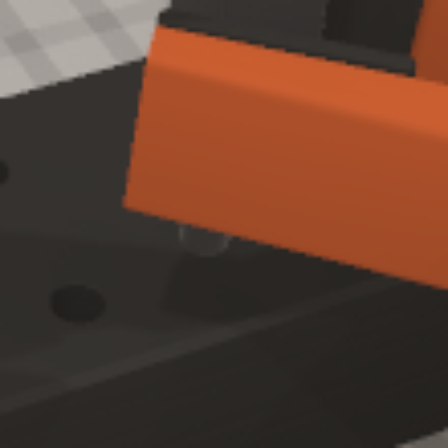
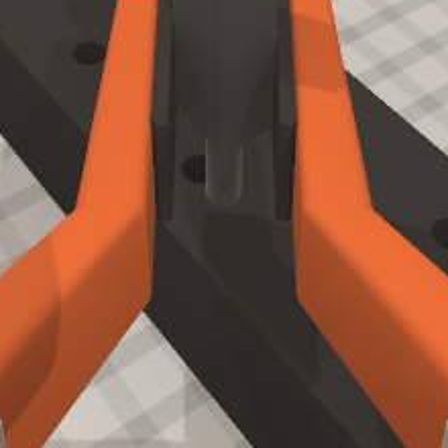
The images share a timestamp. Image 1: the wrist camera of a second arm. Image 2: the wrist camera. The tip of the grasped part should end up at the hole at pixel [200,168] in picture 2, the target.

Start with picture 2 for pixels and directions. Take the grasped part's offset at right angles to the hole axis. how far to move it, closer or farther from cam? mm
farther, 9.3 mm
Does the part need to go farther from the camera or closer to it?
Farther from the camera, by 9.3 mm.
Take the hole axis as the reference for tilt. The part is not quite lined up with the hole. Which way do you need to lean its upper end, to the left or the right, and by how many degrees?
To the right, 2°
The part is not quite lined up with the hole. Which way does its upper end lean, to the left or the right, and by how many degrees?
To the left, 2°
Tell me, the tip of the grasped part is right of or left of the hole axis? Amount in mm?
Right, 3.0 mm
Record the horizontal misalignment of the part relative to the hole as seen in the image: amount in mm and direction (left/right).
3.0 mm right
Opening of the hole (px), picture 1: (77, 302)
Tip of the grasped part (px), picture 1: (203, 239)
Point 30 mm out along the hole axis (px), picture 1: (97, 4)
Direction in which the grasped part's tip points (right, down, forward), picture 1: [-0.06, 0.67, 0.74]
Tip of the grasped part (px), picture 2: (223, 192)
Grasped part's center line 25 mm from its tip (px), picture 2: (224, 36)
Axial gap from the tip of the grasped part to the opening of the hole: 6.7 mm
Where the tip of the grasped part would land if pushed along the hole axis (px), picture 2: (221, 231)
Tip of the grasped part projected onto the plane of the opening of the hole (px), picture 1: (196, 300)
